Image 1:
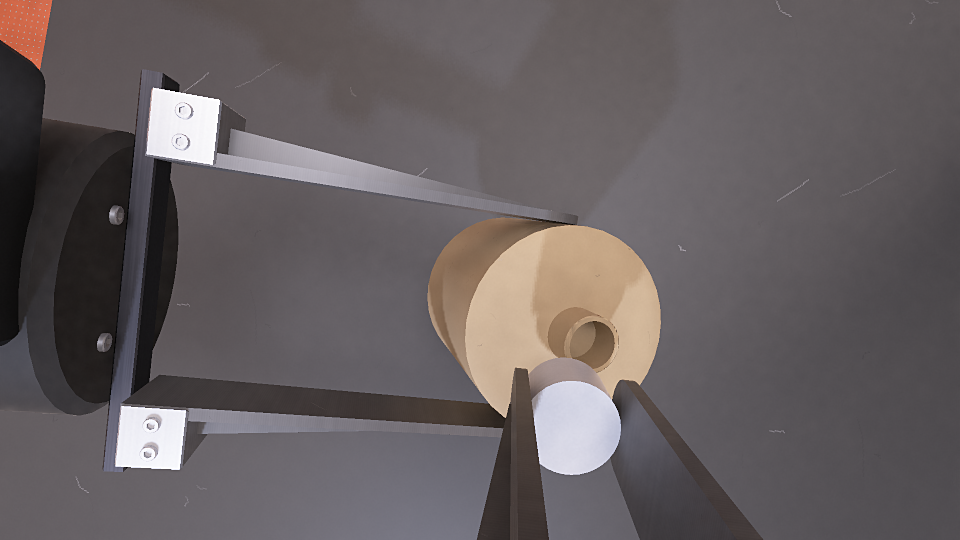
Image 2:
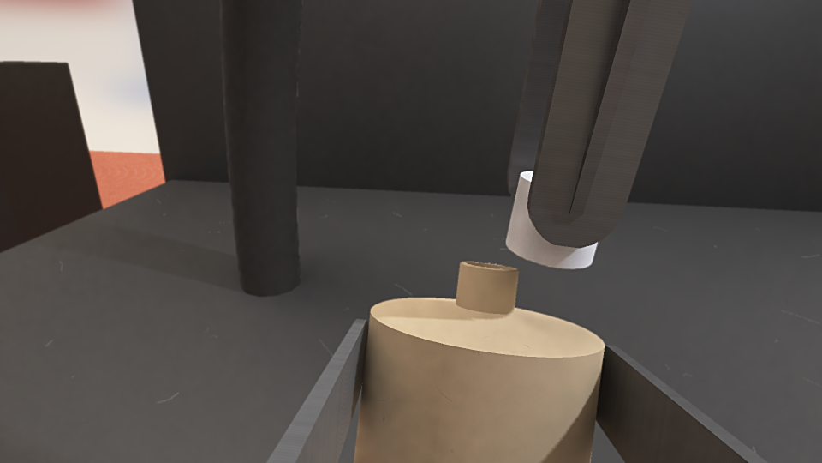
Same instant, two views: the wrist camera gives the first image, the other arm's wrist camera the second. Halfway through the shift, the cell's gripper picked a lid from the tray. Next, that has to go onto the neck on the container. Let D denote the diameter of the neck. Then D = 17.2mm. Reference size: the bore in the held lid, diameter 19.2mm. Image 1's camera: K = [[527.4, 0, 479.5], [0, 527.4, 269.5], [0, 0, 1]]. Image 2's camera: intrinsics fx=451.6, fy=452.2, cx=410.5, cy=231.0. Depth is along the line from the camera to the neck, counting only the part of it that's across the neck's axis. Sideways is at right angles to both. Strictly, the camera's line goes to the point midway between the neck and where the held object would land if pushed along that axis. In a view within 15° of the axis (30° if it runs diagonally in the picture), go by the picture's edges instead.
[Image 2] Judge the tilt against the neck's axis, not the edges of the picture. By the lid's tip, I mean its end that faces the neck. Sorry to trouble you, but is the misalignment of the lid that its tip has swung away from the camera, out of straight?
Yes
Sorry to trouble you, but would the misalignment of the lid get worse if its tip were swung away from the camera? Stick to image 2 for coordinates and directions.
Yes
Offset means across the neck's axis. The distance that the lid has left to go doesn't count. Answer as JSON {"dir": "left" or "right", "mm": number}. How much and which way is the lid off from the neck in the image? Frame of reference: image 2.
{"dir": "right", "mm": 15.6}
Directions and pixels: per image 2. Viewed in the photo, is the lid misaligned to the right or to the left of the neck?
Right
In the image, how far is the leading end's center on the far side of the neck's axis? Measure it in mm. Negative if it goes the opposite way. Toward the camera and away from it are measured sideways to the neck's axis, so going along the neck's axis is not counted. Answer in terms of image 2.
-6.5
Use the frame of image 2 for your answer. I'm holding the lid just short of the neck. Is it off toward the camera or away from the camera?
It's off toward the camera.
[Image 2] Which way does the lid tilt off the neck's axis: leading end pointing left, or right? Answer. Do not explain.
left
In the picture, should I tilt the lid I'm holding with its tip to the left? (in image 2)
No
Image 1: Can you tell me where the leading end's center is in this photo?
(563, 398)
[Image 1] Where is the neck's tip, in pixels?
(592, 345)
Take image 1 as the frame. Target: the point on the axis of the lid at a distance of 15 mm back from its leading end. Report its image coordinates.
(569, 420)
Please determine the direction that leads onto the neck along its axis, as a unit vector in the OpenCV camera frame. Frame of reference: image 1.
[-0.26, -0.13, 0.96]
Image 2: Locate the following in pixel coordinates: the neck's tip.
(489, 265)
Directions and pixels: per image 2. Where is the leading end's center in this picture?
(547, 251)
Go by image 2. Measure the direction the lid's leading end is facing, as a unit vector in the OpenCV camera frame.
[-0.13, 0.93, 0.33]
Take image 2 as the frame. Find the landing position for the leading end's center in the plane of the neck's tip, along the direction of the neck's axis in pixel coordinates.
(545, 274)
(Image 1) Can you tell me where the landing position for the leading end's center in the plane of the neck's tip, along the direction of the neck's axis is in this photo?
(553, 390)
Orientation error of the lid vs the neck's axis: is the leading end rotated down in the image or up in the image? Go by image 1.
up
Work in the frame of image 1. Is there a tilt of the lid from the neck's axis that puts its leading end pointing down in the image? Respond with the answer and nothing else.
no
